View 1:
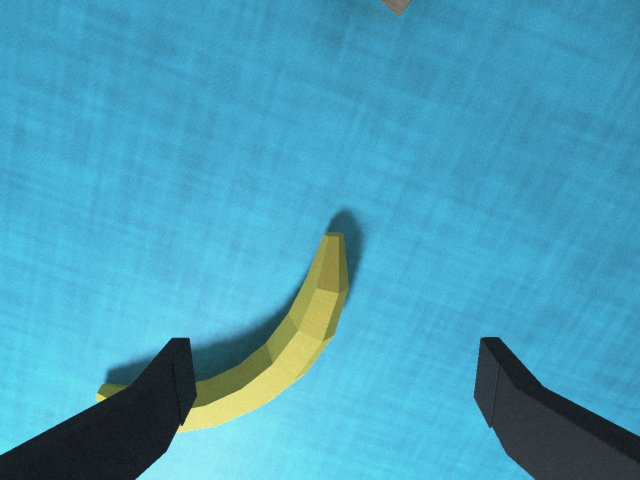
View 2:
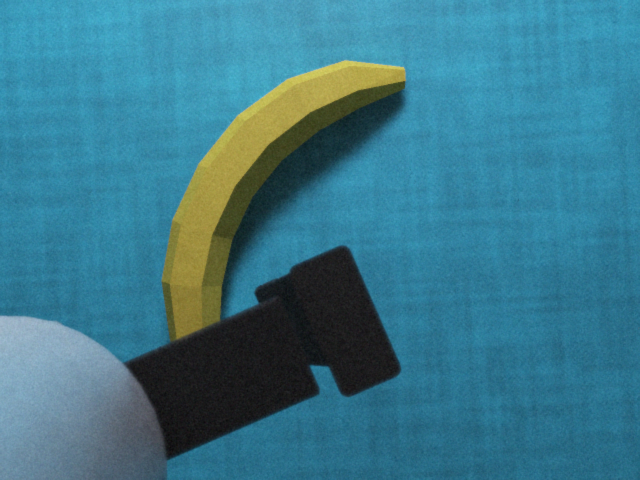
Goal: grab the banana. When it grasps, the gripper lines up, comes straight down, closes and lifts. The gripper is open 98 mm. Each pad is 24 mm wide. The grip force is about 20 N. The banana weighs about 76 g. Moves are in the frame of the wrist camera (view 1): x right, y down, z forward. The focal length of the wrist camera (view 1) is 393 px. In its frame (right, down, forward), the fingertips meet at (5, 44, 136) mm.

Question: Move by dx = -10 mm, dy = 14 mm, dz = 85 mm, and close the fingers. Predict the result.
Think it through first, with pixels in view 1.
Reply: Open fingertips: (223, 344) and (397, 344)
Their height above the table: 7 mm
Way in: clear.
The fingers overlap it by 18 mm from their tips.
Width at the pads: 52 mm
Once gripped, the pads press on it head-on.
Weight: about 76 g
Center of mass: (243, 368), 30 mm horizontally from the middle of where it's gripped
The pads can hold that.
Answer: It's held firmly, and lifts cleanly.

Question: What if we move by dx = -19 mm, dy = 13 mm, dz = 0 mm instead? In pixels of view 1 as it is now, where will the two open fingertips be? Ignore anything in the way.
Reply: (138, 404) and (420, 405)

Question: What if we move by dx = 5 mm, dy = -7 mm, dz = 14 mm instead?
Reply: (217, 337) and (474, 337)

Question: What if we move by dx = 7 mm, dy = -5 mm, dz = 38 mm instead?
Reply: (236, 328) and (457, 328)

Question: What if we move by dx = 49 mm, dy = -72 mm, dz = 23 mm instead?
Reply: (330, 171) and (574, 168)
